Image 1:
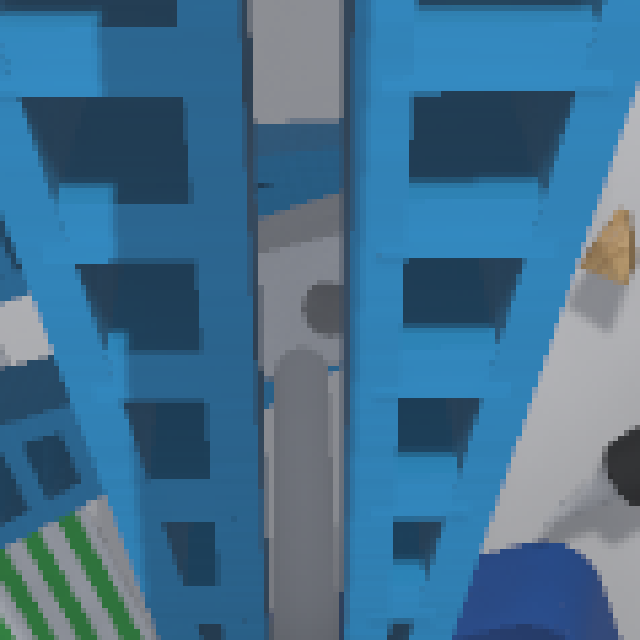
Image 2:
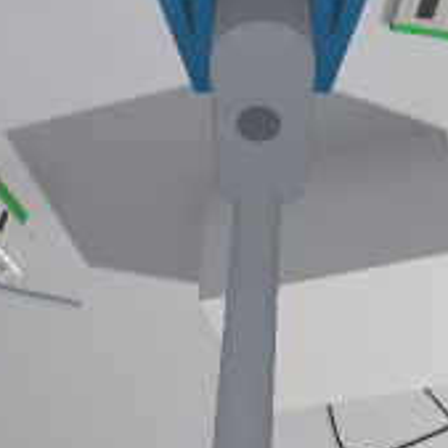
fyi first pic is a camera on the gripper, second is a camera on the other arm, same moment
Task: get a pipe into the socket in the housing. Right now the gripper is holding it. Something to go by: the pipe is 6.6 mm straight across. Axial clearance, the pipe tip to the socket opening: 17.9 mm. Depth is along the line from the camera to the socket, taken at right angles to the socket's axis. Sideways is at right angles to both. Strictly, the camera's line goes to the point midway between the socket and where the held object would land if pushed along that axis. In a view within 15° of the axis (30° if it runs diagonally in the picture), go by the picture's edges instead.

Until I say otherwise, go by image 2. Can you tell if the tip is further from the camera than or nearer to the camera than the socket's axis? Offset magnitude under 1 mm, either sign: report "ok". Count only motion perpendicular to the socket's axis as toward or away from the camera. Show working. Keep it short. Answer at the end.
Image 2: tip at (257, 200), socket at (258, 124)
Image 1: tip at (301, 373), socket at (329, 310)
Let g be the gap along the axis, d the offset away from image 2's camera, and s the offset to the right in image 2
s ≈ 0.0 mm
In image 2 it looks 10.7 mm out along the axis: 0.6 g + 0.8 d = 10.7
In image 1 it looks 7.9 mm out along the axis: 0.43 g - 0.56 d - 0.7 s = 7.9
Solving: g = 18.1 mm, d = -0.2 mm
Answer: ok
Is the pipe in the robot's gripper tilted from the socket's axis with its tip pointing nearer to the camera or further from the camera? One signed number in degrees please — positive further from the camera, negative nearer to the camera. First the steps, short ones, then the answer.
If it were straight, the pipe would be seen about 43° from end-on
It's seen about 55° from end-on
Its back end leans 55 - 43 = 12° further from the camera, so its tip points nearer to the camera
Answer: -12
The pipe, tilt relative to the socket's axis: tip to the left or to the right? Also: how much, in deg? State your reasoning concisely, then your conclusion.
Tip at (257, 200)
30 mm back along its center line: (244, 413)
If it were straight, that would be at (256, 389)
The difference has a component of 12.4 px to the left
At about 8.94 px/mm, that's 12.4 / 8.94 = 1.4 mm
Its back end leans asin(1.4 / 30) = 3° that way, so its tip points to the right
Answer: 3° right
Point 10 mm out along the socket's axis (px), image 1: (314, 344)
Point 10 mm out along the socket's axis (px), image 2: (258, 164)
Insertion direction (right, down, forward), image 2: [0.00, -0.64, 0.76]
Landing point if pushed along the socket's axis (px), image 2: (258, 123)
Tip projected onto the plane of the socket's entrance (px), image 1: (328, 310)
